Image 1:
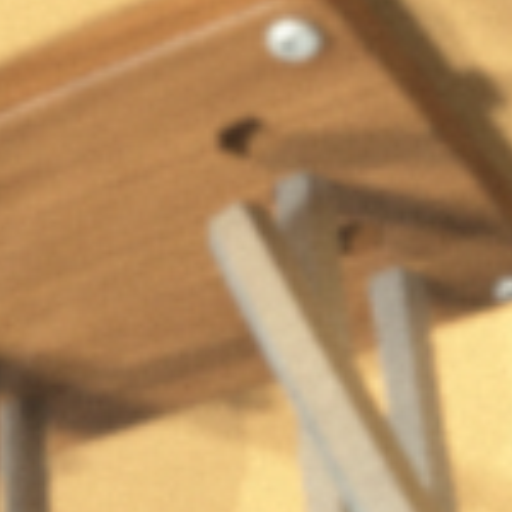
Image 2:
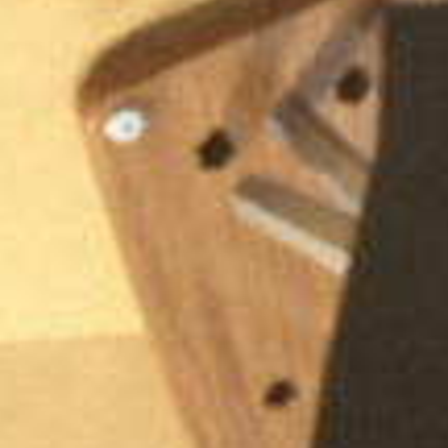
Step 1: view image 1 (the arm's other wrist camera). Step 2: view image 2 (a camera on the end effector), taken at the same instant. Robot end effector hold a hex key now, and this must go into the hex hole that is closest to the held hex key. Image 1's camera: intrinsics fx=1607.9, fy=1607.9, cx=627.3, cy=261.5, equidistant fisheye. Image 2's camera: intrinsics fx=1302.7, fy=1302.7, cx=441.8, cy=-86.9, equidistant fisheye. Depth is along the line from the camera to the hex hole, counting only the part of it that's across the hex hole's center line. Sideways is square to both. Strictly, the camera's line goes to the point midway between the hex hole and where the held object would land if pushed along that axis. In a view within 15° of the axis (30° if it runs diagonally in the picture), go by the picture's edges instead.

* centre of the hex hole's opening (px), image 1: (250,138)
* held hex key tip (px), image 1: (236,222)
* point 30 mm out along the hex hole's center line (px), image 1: (268,370)
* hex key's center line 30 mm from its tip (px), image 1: (346,425)
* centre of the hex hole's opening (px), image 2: (217,149)
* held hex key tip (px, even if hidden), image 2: (251,194)
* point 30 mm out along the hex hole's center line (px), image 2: (310,250)
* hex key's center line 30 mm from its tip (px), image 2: (338,240)
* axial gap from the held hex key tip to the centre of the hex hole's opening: 10.4 mm
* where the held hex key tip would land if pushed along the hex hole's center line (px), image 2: (221,161)
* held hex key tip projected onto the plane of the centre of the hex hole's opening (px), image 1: (231,146)
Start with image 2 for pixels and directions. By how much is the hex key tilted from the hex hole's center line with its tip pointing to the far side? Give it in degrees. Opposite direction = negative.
+19
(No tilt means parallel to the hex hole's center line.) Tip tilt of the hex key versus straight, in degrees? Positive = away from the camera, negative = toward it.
+19°
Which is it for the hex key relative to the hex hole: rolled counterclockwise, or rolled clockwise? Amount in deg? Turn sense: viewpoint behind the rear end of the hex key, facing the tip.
clockwise, 4 deg
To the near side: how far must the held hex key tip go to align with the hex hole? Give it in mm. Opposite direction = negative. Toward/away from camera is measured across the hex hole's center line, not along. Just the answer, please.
+2.5
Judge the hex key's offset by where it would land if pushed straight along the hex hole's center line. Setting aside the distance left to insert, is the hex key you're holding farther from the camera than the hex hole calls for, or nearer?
Farther
